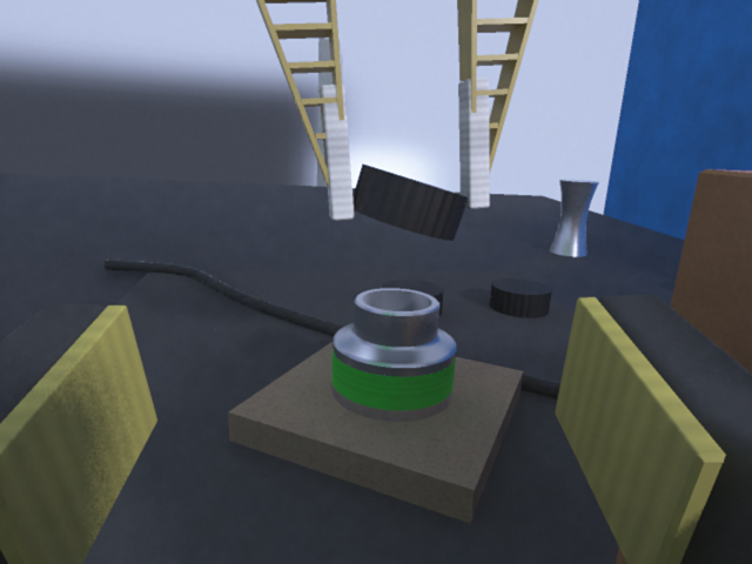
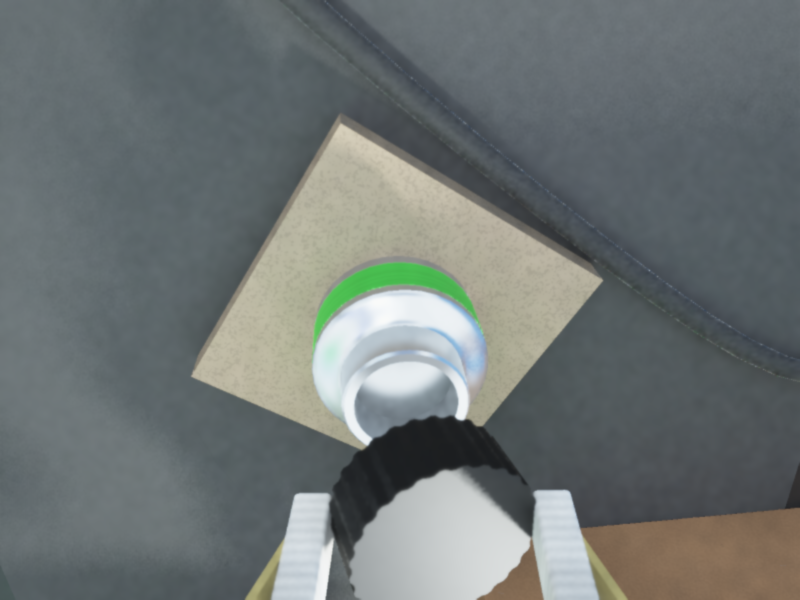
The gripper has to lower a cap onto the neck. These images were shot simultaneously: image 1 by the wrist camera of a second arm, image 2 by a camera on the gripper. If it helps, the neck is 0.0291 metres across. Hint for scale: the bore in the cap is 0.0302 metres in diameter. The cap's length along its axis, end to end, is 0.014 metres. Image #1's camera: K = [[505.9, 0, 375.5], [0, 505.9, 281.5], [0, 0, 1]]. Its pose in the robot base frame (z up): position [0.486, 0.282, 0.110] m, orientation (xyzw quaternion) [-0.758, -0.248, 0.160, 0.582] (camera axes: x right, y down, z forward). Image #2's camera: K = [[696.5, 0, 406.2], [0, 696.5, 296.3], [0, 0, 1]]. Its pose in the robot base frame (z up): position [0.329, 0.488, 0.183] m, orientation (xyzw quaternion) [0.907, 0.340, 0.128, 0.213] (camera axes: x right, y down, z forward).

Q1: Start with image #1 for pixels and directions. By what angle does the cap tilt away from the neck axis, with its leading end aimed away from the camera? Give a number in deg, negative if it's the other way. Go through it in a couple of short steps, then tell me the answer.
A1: If it were straight, the cap would be seen about 81° from end-on
It's seen about 85° from end-on
Its tail end leans 85 - 81 = 4° farther from the camera, so its leading end points closer to the camera
Final answer: -4
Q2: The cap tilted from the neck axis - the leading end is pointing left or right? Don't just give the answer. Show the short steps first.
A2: Leading end at [401, 222]
10 mm back along its center line: [411, 193]
If it were straight, that would be at [403, 191]
The difference has a component of 7.8 px right
At about 3.11 px/mm, that's 7.8 / 3.11 = 2.5 mm
Its tail end leans asin(2.5 / 10) = 14° that way, so its leading end points left
Final answer: Left
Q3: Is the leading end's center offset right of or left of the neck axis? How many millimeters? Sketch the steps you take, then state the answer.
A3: Leading end at [401, 222], neck at [397, 300]
Gap along the axis ≈ 26.6 mm
Pushed straight on, it lands at [397, 300]
Its miss has a component of 0.2 px right
Scale that way ≈ 2.93 px/mm
Offset = 0.2 / 2.93 = 0.1 mm
Final answer: Right, 0.1 mm
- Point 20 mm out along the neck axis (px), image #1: [400, 242]
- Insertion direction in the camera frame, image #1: [-0.05, 0.96, 0.27]
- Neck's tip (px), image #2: [406, 406]
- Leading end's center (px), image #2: [418, 491]
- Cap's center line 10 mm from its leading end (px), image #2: [438, 529]
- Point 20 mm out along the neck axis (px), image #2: [415, 467]
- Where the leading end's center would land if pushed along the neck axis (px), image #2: [406, 407]
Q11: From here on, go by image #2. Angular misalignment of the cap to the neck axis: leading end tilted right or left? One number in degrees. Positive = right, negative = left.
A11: -15
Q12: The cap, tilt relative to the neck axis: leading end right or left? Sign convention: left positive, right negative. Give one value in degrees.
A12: 15
